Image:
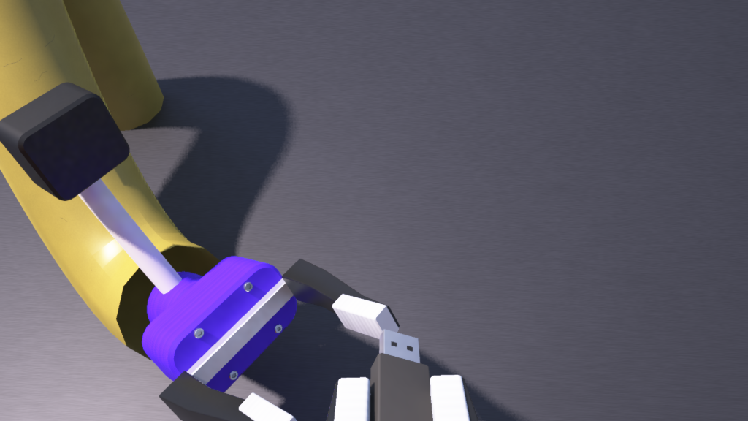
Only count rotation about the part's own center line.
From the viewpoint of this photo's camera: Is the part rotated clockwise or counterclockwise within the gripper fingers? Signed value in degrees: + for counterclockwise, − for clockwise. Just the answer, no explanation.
-23
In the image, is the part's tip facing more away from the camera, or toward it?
away
